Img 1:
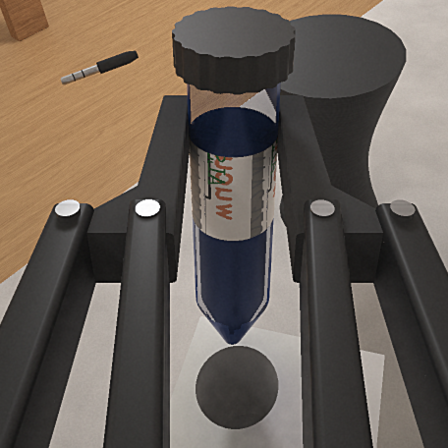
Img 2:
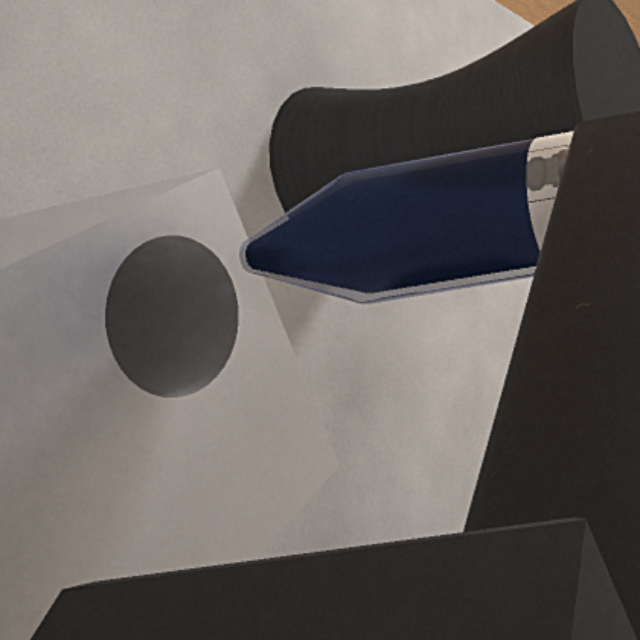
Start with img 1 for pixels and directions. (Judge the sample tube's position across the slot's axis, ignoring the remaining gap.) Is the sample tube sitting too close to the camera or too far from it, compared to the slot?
Too far
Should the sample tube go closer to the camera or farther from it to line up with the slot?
Closer
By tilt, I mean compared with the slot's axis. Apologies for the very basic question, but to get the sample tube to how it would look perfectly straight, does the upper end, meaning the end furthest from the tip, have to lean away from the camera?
No
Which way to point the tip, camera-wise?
Away from the camera.
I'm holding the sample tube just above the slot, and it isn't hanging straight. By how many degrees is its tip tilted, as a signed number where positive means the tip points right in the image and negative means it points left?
-7°
